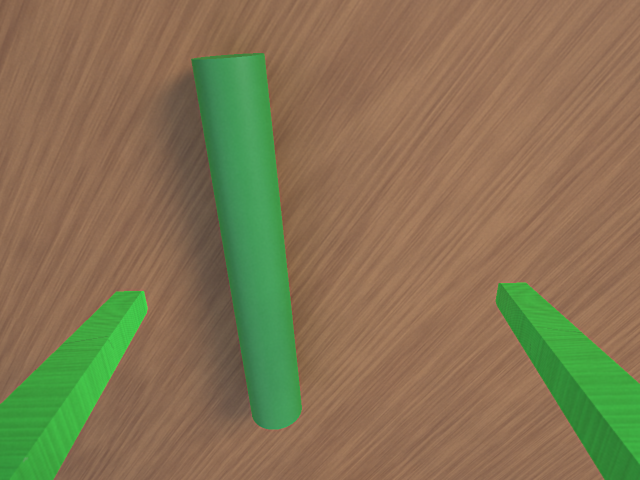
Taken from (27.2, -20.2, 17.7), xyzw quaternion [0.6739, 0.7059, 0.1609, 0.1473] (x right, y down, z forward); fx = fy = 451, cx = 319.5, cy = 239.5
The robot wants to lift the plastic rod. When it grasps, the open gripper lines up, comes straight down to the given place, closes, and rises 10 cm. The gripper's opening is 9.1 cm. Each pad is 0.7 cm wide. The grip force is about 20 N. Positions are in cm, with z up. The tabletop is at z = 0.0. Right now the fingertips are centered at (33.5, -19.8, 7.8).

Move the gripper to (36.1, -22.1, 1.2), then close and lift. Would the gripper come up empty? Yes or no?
No

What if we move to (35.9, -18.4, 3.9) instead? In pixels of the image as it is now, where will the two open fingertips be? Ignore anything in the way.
(229, 299) and (481, 294)

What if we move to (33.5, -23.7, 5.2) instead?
(46, 248) and (340, 242)

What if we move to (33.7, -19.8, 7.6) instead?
(148, 304) and (492, 296)

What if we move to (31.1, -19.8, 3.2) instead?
(185, 163) and (461, 157)

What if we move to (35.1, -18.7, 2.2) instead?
(226, 256) and (461, 251)

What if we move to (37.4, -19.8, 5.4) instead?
(182, 358) and (446, 353)
